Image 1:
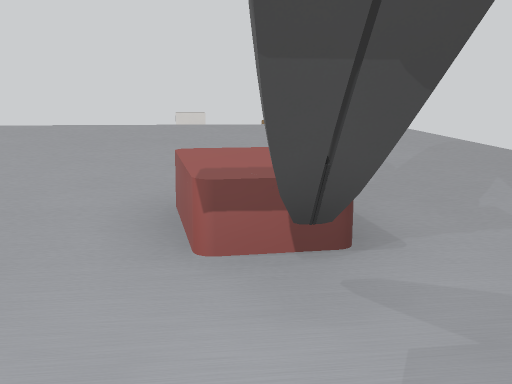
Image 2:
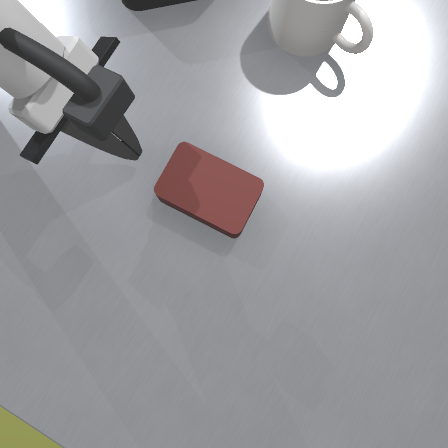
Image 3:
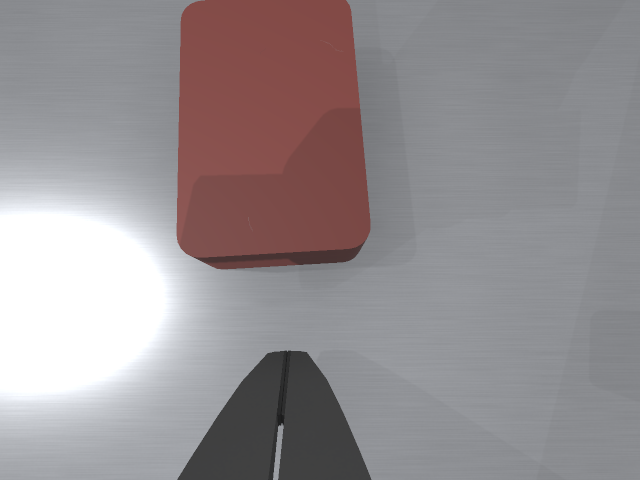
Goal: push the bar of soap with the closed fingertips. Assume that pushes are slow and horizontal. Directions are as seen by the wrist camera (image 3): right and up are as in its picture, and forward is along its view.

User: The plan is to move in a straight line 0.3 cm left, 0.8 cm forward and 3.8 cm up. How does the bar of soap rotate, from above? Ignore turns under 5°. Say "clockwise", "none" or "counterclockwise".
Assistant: none
